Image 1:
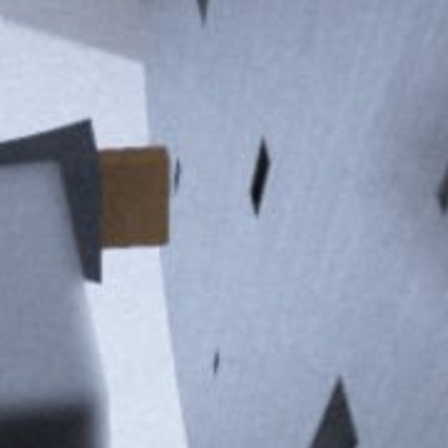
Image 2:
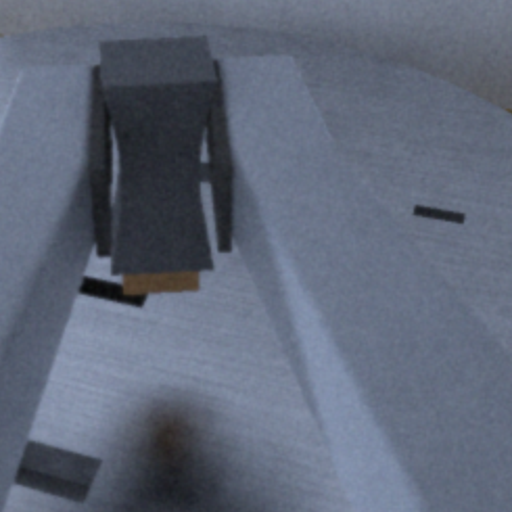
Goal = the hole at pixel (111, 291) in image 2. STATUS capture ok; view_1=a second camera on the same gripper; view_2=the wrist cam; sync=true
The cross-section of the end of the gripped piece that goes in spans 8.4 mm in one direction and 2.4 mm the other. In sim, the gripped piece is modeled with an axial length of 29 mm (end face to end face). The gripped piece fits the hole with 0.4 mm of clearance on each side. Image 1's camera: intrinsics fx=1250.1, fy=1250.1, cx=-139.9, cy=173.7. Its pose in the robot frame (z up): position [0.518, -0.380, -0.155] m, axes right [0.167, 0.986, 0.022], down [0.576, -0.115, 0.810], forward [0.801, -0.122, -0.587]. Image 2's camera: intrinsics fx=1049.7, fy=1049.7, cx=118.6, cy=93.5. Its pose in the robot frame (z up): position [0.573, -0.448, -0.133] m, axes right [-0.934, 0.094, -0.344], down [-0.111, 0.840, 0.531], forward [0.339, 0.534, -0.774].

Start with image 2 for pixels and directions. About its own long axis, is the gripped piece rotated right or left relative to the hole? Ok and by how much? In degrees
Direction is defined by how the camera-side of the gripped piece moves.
right, 22.2°

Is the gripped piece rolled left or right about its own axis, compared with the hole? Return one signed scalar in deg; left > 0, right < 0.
-22.2

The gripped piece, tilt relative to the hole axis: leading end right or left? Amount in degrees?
left, 0.9°

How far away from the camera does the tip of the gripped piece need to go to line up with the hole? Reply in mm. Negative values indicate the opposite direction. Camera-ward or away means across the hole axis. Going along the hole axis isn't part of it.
10.2

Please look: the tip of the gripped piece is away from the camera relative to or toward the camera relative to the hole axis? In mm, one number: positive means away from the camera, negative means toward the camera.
-10.2

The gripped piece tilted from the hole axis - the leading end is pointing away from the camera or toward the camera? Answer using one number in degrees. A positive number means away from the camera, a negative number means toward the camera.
-2.0

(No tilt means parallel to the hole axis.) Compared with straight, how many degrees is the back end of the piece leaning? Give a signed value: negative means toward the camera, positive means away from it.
+2.0°

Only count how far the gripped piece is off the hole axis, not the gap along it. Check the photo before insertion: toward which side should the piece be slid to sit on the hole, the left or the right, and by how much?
The left, 5.9 mm

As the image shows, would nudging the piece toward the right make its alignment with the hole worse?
Yes
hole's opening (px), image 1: (259, 178)
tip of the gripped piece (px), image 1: (167, 196)
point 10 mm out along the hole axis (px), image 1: (148, 187)
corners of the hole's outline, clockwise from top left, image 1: (262, 133), (270, 162), (256, 221), (249, 192)
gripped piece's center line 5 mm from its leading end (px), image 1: (106, 199)
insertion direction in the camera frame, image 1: [0.99, -0.09, -0.09]
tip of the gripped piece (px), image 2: (160, 286)
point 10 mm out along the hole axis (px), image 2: (106, 229)
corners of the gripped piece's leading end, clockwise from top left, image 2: (124, 281), (196, 277), (197, 291), (125, 294)
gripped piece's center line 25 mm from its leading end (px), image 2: (156, 93)
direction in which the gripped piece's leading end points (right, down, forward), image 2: [0.04, 0.85, 0.52]
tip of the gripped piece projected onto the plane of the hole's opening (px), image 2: (163, 350)
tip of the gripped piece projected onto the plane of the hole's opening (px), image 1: (293, 185)

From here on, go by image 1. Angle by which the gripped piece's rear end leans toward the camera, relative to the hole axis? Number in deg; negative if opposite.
-1.1
